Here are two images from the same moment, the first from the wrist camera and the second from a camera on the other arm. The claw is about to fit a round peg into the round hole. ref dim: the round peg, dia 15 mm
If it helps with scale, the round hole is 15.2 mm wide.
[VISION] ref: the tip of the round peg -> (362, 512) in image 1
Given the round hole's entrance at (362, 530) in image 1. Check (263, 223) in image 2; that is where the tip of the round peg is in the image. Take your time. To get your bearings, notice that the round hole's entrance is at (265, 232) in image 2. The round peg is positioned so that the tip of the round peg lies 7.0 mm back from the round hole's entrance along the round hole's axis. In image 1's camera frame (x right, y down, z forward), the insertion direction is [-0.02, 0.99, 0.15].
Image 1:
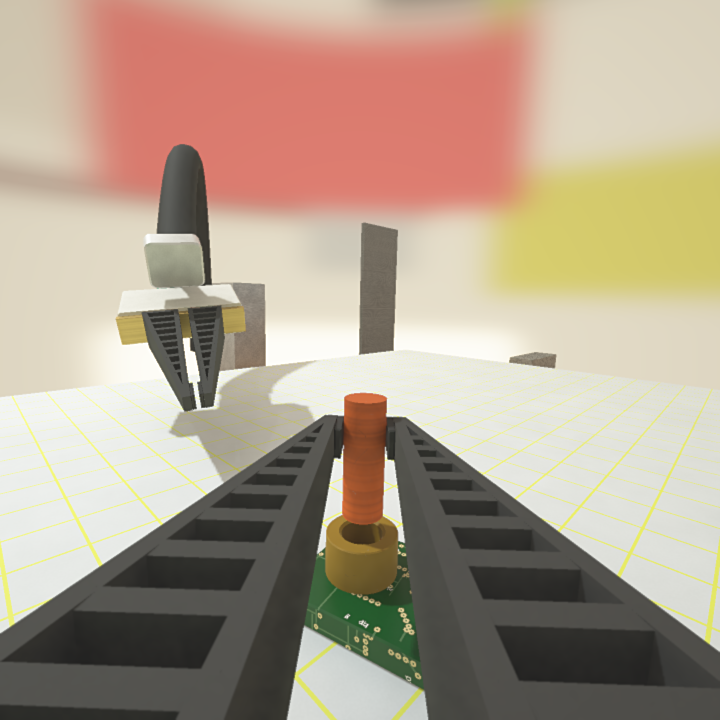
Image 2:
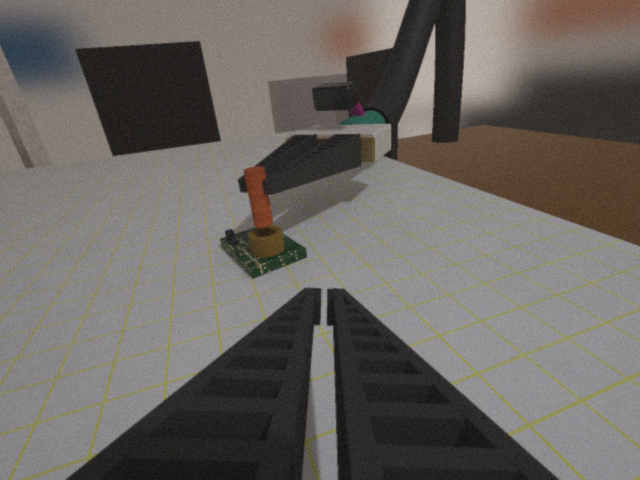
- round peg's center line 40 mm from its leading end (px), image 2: (254, 173)
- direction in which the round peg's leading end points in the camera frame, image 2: [0.09, 0.90, 0.43]

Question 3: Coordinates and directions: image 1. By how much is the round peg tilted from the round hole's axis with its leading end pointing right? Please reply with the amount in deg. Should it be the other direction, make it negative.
0
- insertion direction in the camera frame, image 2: [0.09, 0.90, 0.44]
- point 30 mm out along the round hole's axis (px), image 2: (258, 195)
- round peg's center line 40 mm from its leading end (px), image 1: (365, 406)
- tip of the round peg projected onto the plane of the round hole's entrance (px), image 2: (265, 232)
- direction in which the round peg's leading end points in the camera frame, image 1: [-0.02, 0.99, 0.15]
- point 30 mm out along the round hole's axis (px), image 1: (364, 452)
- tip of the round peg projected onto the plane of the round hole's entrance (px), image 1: (362, 530)
